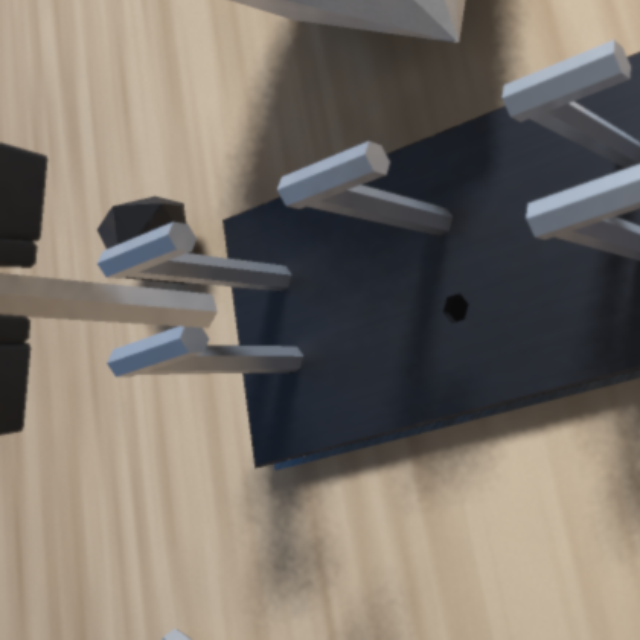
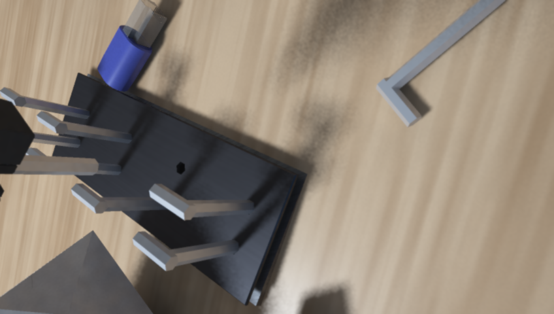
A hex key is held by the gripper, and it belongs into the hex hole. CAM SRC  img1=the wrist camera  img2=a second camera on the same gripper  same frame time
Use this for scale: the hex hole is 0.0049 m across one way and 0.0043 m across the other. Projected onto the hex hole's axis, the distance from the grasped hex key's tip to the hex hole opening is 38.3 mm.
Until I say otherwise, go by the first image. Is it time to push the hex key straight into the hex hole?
Not yet. Tilt the hex key's back end 2.8 degrees to the near side, pivoting on its tip. Twist it 17.1 degrees counterclockwise, as seen from its back end. Move the hex key 2.9 mm toward the top of the picture and 7.2 mm to the near side. Then guide it straight in.
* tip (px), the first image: (206, 311)
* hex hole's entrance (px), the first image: (455, 308)
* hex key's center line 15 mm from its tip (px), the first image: (71, 300)
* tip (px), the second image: (94, 167)
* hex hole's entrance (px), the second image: (180, 168)
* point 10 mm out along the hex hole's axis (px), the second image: (159, 166)
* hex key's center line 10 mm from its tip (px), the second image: (56, 165)
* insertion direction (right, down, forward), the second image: [0.51, 0.10, 0.86]
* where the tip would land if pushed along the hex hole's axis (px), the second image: (195, 175)
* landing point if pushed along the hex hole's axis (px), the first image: (415, 323)
